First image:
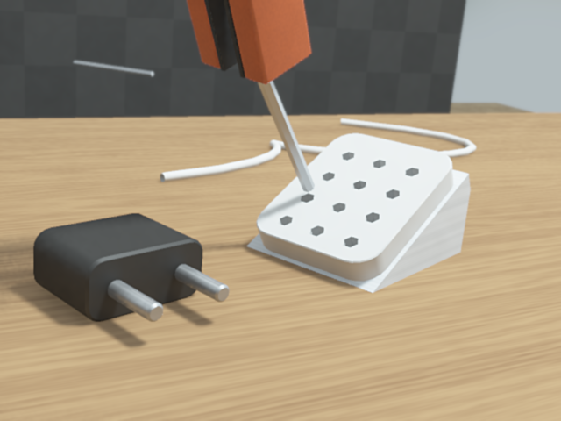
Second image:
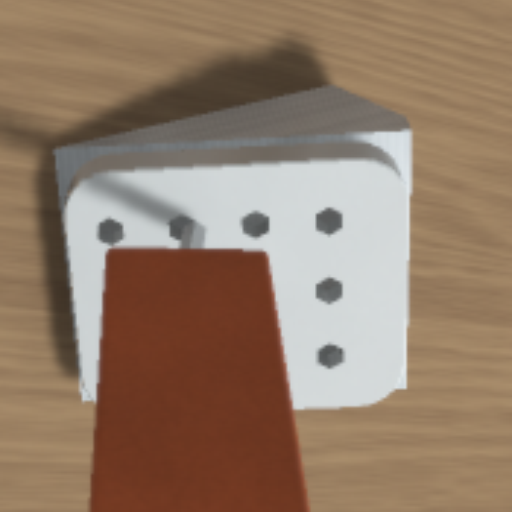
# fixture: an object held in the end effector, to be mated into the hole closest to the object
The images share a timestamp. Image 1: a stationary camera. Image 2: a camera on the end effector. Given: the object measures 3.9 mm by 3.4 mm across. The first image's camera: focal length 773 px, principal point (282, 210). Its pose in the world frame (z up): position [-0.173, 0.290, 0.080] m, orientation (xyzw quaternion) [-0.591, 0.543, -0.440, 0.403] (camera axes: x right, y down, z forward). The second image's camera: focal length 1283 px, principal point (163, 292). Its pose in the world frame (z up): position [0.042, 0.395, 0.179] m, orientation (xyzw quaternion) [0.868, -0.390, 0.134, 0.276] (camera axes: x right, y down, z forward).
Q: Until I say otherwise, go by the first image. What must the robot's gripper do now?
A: Tilt the object's rear end 6 degrees right, pivoting on its tip. Roll it 5 degrees counterclockwise, as seen from its rear end. Shift the object 1.3 mm left and 1.5 mm to the near side. Then slide it straight in.
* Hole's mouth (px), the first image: (307, 197)
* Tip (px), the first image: (309, 188)
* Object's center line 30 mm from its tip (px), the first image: (276, 108)
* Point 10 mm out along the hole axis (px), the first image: (300, 172)
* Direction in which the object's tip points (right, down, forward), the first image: [0.33, 0.74, 0.58]
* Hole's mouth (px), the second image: (182, 228)
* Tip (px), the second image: (195, 232)
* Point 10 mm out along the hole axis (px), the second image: (181, 256)
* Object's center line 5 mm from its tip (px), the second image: (192, 243)
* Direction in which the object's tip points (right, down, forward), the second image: [0.09, -0.37, 0.93]
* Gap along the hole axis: 2.1 mm
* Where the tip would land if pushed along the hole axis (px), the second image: (195, 226)
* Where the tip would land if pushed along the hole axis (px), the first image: (310, 194)
